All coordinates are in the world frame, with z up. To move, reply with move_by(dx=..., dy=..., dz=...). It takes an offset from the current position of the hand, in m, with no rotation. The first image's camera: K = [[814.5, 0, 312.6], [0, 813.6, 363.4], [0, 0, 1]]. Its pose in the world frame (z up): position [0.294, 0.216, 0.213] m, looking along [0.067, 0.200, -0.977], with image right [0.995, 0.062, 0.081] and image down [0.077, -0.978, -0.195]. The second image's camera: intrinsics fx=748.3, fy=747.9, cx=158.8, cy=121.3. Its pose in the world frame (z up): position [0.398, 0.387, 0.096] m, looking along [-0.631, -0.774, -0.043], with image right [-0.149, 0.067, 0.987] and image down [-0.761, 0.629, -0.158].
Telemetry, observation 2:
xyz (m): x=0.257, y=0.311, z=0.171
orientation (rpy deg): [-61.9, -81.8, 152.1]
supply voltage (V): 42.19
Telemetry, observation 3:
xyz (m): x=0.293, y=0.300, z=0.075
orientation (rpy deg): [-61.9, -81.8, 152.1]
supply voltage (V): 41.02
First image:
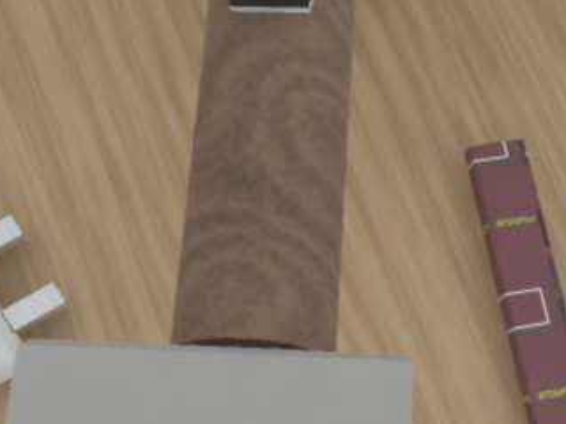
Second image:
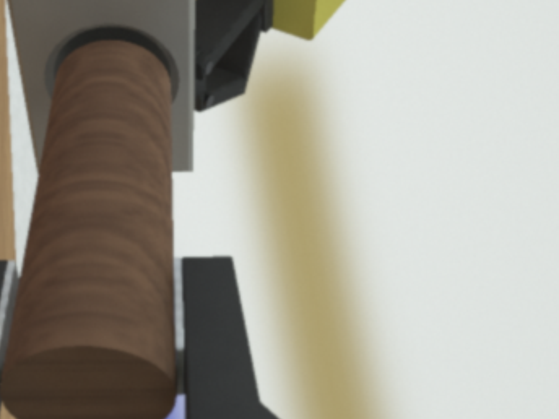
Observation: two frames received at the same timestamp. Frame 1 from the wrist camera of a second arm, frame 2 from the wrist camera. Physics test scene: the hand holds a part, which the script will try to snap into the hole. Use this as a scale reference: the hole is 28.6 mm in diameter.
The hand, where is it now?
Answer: x=0.293, y=0.300, z=0.075
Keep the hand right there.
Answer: move_by(dx=0.000, dy=0.000, dz=0.000)
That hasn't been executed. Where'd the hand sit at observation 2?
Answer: x=0.257, y=0.311, z=0.171
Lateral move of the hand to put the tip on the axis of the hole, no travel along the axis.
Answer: move_by(dx=0.000, dy=0.000, dz=0.000)
